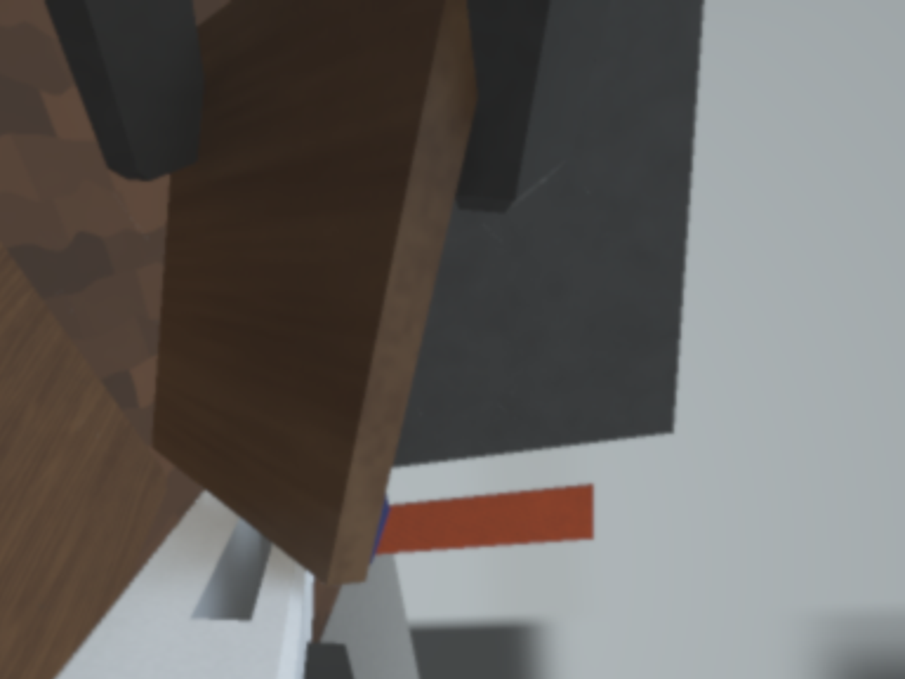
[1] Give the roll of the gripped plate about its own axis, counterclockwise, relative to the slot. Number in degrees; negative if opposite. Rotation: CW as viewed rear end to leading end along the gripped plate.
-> +34.4
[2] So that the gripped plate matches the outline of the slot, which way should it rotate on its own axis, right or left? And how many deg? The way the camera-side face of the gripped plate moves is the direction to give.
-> left, 34.4°
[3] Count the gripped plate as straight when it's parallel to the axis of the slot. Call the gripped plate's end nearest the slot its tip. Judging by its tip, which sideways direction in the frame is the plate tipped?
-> Left
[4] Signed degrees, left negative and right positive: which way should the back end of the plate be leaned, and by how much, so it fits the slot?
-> -8.2°
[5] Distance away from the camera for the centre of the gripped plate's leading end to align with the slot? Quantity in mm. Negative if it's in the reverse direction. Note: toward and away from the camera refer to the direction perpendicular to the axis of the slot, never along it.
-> -3.9
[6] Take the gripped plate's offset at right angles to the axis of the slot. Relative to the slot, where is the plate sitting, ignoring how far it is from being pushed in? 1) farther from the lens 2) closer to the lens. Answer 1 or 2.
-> 1
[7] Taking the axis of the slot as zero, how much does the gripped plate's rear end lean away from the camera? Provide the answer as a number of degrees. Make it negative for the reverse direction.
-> -1.2
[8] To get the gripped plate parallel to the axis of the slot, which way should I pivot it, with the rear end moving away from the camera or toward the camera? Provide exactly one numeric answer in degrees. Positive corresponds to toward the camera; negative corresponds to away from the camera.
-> -1.2
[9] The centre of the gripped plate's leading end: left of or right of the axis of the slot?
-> left
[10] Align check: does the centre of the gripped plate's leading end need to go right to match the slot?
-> yes
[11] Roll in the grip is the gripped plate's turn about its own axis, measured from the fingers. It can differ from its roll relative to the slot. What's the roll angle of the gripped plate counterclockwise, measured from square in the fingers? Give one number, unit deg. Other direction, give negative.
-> -23.7
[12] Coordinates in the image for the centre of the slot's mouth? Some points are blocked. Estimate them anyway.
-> (257, 525)
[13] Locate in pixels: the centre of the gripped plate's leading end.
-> (232, 499)
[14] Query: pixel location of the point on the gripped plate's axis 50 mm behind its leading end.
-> (279, 128)
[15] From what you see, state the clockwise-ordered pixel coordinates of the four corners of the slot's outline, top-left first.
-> (259, 476), (291, 477), (251, 621), (189, 618)
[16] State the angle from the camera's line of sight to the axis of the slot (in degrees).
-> 71.7°
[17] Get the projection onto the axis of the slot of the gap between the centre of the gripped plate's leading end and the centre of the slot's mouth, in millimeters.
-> 3.1 mm
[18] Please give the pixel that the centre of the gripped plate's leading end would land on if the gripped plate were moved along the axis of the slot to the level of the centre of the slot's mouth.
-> (233, 517)
